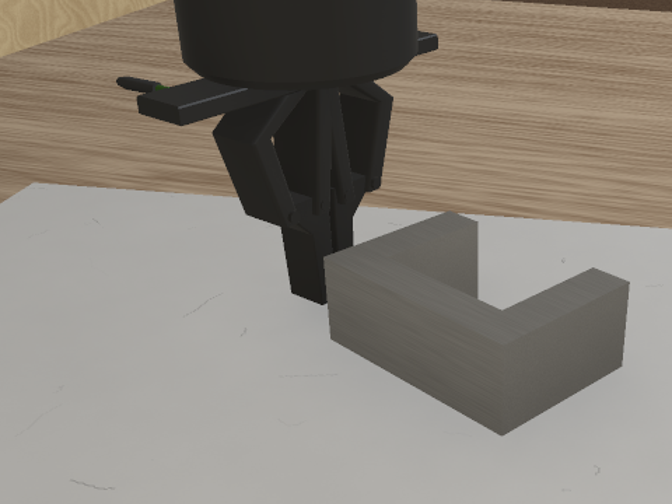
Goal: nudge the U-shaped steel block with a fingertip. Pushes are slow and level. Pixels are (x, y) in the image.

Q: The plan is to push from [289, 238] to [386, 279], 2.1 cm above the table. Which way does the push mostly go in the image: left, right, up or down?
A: right

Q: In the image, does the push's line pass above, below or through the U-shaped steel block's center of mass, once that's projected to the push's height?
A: Through it

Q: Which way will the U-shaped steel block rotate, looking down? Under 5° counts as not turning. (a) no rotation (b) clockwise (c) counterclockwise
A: a
